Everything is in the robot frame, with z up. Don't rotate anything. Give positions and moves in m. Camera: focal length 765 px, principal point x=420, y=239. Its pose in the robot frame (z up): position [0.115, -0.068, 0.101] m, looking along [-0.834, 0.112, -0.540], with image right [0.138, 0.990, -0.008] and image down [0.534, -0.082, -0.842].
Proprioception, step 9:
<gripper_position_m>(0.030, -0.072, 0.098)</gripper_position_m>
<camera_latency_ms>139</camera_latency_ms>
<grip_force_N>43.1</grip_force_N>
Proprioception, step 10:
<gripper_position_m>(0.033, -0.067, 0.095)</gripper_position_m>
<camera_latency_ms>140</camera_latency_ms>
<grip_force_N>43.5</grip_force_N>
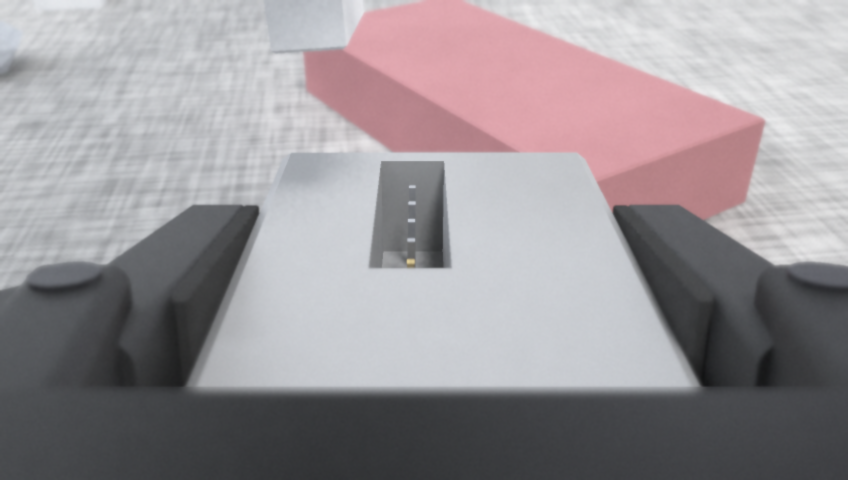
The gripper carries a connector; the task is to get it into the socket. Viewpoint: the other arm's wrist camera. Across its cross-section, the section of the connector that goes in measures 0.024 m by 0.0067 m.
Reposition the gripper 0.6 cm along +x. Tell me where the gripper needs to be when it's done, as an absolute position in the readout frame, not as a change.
(0.039, -0.067, 0.095)
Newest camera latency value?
140 ms
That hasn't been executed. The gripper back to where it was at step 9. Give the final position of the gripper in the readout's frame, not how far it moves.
(0.030, -0.072, 0.098)
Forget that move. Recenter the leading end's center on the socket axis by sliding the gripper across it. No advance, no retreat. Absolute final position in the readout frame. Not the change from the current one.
(0.044, -0.059, 0.096)
